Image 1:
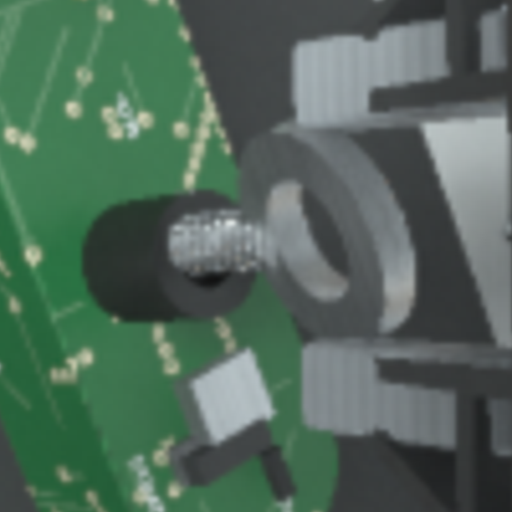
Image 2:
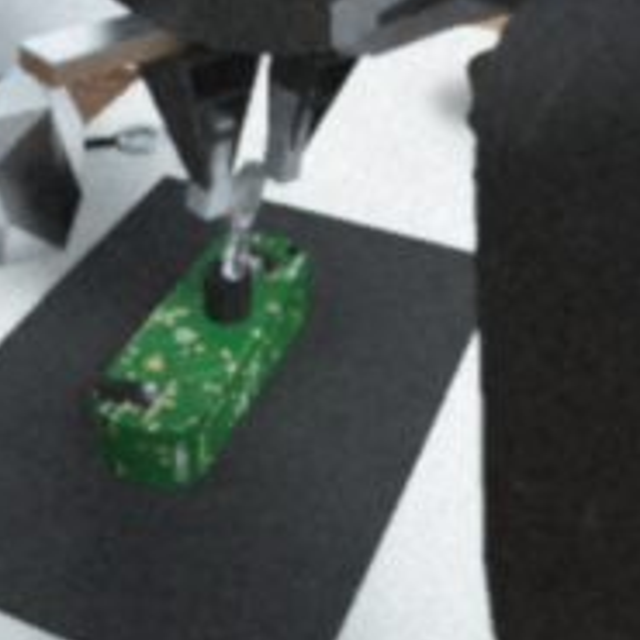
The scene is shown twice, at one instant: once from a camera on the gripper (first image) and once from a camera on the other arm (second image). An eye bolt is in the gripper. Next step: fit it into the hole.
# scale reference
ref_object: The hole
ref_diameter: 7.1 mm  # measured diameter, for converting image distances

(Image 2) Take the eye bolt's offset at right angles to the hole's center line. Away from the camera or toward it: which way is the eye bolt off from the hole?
toward
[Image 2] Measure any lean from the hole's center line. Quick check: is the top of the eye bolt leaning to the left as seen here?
No.
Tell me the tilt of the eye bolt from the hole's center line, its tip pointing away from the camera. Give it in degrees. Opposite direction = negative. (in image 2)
5
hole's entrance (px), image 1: [207, 253]
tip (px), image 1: [193, 243]
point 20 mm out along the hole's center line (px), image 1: [335, 239]
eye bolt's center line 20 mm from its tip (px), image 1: [296, 235]
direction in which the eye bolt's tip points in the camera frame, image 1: [-0.49, 0.08, 0.87]
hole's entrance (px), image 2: [227, 270]
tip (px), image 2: [231, 272]
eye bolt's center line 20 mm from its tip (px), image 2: [241, 212]
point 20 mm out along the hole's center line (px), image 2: [227, 207]
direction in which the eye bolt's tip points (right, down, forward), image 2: [-0.17, 0.73, 0.66]
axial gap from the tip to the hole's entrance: 1.2 mm
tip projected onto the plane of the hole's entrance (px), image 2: [231, 275]
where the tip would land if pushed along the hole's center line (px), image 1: [186, 244]
